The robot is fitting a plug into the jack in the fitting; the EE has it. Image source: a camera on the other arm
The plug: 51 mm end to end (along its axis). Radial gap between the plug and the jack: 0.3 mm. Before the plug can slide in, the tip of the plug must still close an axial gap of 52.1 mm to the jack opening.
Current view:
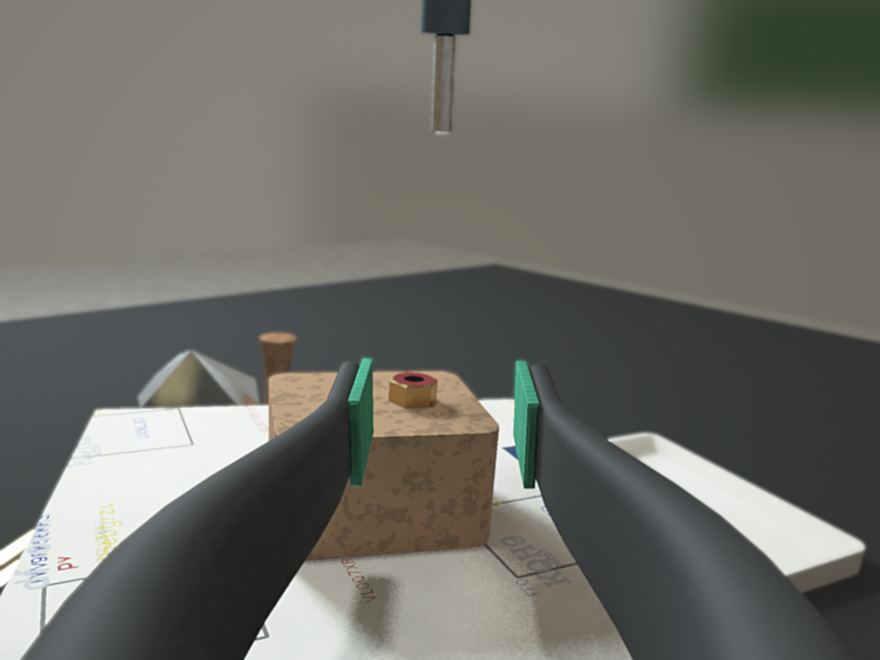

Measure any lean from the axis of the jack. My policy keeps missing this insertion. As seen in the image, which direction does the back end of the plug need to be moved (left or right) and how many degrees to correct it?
Right, 2 degrees
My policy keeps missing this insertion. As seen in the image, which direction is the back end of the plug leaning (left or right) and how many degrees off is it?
Left, 2 degrees
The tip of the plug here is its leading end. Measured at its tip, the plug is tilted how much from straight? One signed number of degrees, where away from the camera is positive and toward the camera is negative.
+4°
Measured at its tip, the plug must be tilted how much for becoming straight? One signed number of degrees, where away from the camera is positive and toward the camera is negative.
-4°
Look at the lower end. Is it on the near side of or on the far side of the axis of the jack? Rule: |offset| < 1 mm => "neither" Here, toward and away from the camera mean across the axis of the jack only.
Near side
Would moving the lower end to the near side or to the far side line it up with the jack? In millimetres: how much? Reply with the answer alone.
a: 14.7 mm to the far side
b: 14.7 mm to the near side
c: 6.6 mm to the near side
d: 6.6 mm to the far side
d
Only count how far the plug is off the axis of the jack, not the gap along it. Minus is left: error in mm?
2.3 mm
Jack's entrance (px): (414, 379)
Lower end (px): (441, 133)
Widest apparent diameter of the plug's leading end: 14 px
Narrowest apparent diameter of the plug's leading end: 1 px
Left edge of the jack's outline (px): (403, 378)
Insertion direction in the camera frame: [-0.07, 0.97, 0.25]
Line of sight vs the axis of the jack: 72°
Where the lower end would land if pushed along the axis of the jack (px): (424, 389)
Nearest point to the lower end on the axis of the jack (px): (429, 133)
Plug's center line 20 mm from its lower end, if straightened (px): (448, 22)
